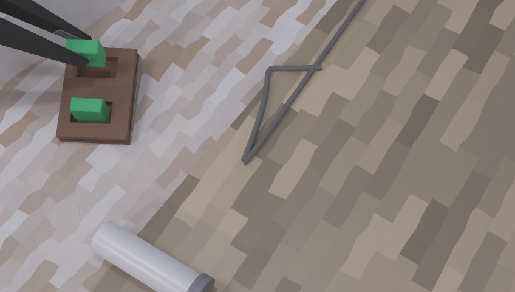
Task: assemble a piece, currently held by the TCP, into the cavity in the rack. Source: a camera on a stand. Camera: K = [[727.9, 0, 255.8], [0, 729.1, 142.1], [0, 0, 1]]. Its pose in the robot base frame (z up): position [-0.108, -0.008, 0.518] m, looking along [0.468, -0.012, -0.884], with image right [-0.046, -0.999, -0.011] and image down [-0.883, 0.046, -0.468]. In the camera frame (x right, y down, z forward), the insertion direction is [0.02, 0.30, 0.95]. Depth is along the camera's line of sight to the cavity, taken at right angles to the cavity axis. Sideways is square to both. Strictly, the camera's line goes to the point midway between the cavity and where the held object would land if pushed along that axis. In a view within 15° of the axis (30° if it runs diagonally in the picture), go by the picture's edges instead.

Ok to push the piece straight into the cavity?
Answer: Yes. It's lined up and straight, so guide it straight in.

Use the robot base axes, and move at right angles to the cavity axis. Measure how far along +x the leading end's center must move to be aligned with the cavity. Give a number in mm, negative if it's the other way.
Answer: +2.7

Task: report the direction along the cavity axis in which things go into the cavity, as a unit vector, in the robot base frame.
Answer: [0.18, -0.02, -0.98]

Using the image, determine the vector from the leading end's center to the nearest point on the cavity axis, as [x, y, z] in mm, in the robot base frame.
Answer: [2.7, -0.6, 0.5]

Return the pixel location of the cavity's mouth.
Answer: [97, 67]

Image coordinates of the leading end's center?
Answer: [90, 60]

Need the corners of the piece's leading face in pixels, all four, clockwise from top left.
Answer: [76, 53], [105, 55], [104, 66], [75, 65]

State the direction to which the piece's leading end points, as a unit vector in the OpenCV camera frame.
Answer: [0.02, 0.29, 0.96]

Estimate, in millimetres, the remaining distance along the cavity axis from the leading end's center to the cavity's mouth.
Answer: 20.3 mm

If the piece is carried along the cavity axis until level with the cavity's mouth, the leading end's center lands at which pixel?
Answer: [96, 70]
